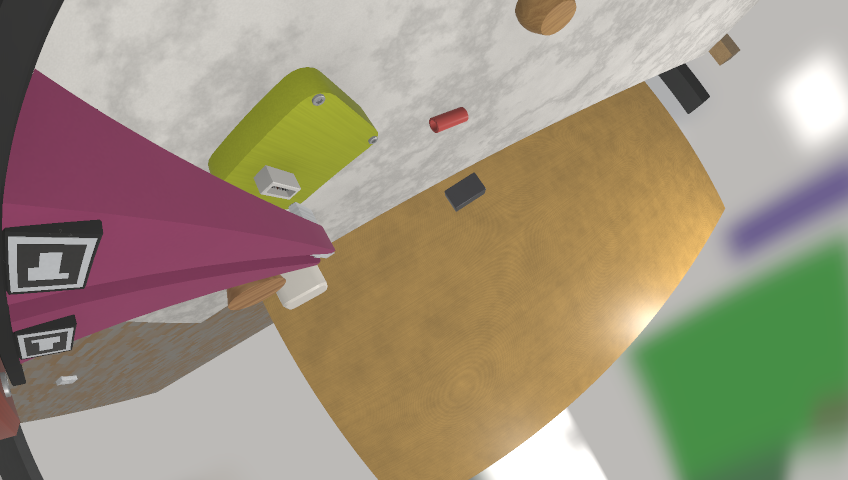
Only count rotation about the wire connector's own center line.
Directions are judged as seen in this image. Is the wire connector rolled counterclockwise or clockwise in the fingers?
clockwise
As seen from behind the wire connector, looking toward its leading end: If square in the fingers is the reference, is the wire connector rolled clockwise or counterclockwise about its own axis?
clockwise
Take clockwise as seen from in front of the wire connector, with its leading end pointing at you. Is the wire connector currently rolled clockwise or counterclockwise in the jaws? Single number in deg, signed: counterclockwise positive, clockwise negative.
11
